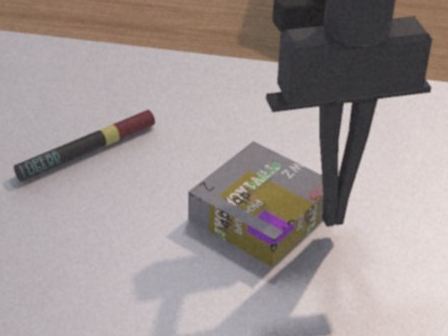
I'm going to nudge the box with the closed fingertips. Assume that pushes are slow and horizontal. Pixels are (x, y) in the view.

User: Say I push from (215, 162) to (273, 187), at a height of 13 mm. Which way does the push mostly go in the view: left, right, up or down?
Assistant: right

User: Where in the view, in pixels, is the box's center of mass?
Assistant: (262, 200)

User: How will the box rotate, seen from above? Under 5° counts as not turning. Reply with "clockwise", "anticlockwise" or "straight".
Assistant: clockwise
